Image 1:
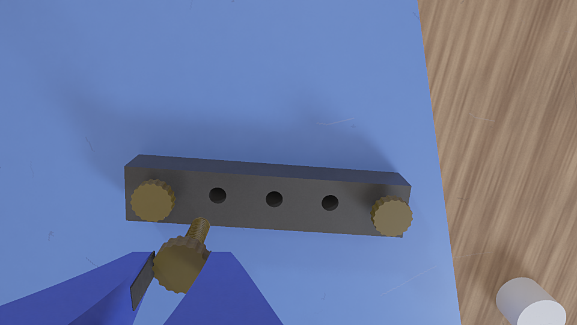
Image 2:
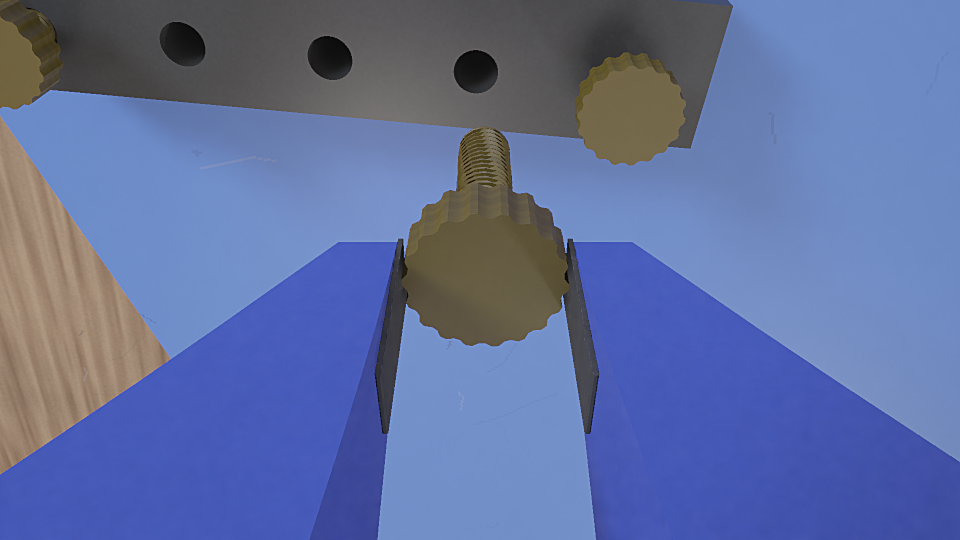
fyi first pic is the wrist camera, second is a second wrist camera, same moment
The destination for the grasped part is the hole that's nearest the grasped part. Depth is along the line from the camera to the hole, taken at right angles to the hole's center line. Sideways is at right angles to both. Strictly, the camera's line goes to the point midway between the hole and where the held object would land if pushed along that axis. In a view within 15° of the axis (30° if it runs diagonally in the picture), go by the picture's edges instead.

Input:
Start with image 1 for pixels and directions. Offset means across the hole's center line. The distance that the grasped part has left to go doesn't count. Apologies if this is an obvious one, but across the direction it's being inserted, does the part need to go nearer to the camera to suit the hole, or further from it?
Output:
nearer
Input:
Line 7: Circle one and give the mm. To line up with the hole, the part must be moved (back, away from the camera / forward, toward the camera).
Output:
Forward, toward the camera, 1.5 mm
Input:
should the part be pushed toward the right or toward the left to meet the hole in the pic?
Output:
toward the right
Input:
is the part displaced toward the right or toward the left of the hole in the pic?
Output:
toward the left
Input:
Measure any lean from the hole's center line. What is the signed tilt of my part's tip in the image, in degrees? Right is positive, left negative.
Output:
2°
